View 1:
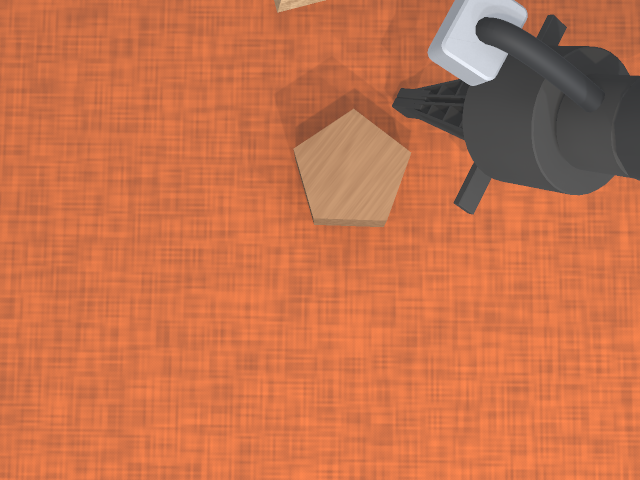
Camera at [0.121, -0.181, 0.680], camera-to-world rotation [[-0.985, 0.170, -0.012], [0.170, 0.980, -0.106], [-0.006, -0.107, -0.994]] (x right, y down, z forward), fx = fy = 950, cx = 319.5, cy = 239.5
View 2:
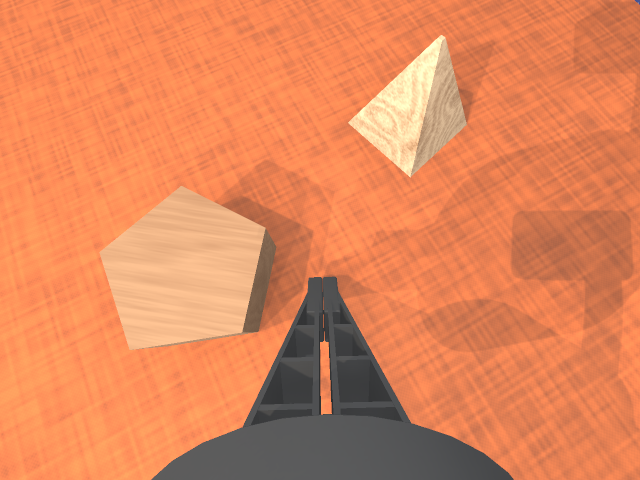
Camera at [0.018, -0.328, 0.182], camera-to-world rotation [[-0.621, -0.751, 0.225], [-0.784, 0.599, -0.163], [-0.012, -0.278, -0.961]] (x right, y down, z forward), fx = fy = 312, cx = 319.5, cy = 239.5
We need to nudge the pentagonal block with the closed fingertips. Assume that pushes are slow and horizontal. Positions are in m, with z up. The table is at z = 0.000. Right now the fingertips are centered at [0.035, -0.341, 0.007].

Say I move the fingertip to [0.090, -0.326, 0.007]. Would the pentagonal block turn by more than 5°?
Yes.

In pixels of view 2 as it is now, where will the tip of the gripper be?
[245, 233]

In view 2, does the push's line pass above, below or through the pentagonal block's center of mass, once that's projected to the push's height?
Above it

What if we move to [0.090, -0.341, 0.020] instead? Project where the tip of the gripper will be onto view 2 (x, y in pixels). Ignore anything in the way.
[262, 210]
